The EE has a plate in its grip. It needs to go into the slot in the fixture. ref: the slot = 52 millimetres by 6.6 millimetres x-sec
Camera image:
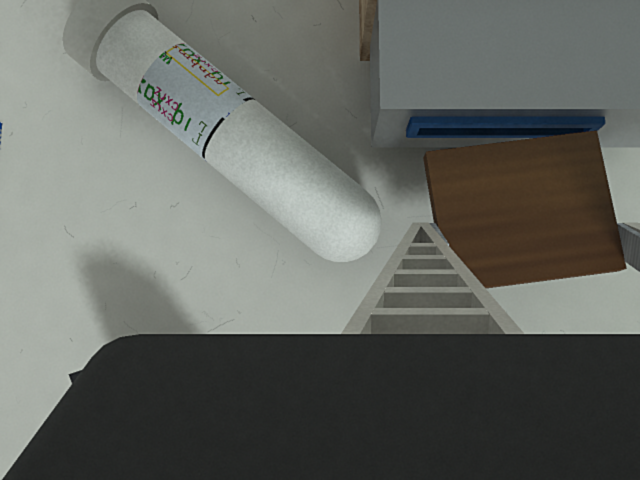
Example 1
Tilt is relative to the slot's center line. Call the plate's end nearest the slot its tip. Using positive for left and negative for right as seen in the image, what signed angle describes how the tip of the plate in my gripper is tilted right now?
7°

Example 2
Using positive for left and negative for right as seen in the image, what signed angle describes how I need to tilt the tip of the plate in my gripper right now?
-7°

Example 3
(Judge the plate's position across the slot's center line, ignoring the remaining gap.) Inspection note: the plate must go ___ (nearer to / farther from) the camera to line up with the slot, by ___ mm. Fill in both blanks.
Farther from, 5.6 mm

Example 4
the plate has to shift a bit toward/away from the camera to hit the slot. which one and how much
away, 5.6 mm

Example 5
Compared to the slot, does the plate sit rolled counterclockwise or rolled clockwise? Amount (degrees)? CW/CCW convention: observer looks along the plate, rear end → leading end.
0°
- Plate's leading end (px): [509, 143]
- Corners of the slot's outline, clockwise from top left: [419, 127], [592, 127], [583, 135], [416, 135]
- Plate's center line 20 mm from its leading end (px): [521, 208]
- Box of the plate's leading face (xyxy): [423, 130, 597, 157]
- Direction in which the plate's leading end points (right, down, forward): [-0.13, -0.97, 0.18]
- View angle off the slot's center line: 71°
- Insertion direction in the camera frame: [0.00, -0.98, 0.18]
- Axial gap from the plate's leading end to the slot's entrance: 5.9 mm
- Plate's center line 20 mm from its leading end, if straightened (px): [512, 209]
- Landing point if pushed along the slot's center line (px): [508, 124]
